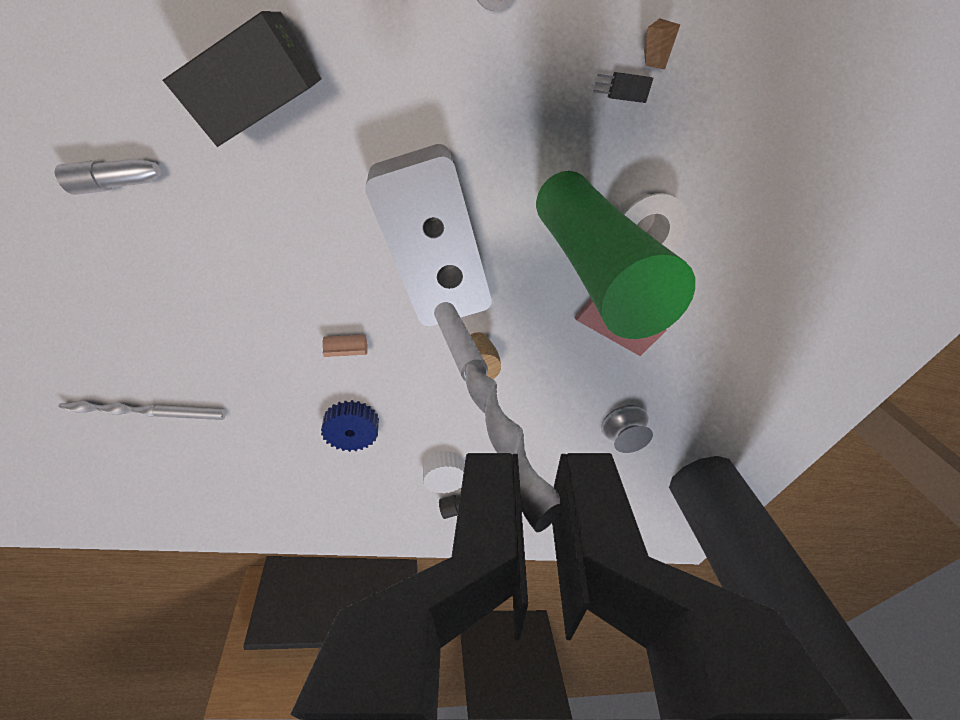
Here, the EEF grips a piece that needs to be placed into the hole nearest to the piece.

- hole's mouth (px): (433, 228)
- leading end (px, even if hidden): (444, 311)
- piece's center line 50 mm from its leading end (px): (478, 380)
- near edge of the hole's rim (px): (432, 217)
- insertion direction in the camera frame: [-0.14, -0.62, 0.77]
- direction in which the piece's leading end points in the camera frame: [-0.27, -0.52, 0.81]
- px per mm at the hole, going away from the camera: 1.8
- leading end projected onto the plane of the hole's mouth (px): (433, 228)
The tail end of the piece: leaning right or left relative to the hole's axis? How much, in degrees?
right, 9 deg
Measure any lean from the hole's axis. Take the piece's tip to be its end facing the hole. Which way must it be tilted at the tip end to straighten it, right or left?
right
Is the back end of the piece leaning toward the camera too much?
Yes
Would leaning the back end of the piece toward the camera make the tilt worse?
Yes
